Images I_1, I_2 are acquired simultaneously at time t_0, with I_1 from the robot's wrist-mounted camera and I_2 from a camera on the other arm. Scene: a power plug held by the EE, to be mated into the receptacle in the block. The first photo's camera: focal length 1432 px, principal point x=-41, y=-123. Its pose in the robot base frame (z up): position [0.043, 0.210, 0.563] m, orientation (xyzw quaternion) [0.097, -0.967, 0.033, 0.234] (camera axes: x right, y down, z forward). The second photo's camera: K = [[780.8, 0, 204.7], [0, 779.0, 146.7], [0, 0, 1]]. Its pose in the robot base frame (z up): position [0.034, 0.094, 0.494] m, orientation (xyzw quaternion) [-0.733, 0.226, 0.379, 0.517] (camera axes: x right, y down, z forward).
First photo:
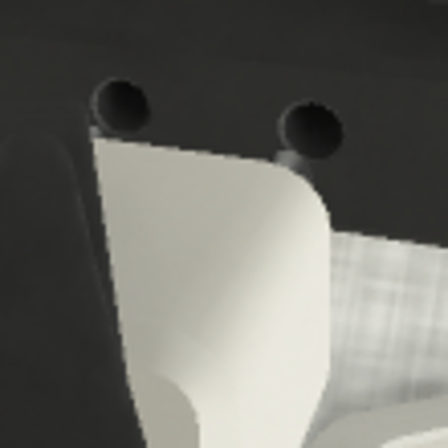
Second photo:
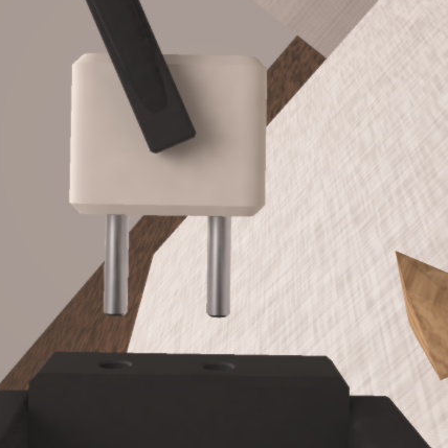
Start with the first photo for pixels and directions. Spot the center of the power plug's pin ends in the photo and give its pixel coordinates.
x=185, y=156
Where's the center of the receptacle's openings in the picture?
x=214, y=119
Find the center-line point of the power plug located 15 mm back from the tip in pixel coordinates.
x=131, y=227
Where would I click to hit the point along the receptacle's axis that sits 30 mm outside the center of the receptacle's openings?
x=107, y=258
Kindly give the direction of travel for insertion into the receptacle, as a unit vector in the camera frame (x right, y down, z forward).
[0.44, -0.22, 0.87]
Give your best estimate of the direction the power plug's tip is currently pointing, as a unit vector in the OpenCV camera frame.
[0.44, -0.22, 0.87]
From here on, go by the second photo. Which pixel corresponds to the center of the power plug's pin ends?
x=166, y=315
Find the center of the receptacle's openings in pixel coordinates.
x=165, y=365
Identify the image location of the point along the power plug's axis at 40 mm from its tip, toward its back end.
x=170, y=99
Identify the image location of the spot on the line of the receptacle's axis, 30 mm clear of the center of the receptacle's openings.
x=168, y=202
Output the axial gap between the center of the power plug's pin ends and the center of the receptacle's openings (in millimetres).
9.2 mm
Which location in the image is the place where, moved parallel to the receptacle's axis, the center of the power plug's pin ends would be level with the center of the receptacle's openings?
x=165, y=365
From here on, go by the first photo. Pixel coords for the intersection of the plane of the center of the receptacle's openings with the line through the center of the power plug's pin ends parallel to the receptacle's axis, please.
x=214, y=119
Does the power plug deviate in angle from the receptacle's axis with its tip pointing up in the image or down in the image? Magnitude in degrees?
0°
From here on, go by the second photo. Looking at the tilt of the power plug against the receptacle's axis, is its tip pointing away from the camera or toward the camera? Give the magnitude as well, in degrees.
0°
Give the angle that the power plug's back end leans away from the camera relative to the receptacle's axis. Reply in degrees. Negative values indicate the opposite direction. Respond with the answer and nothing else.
0
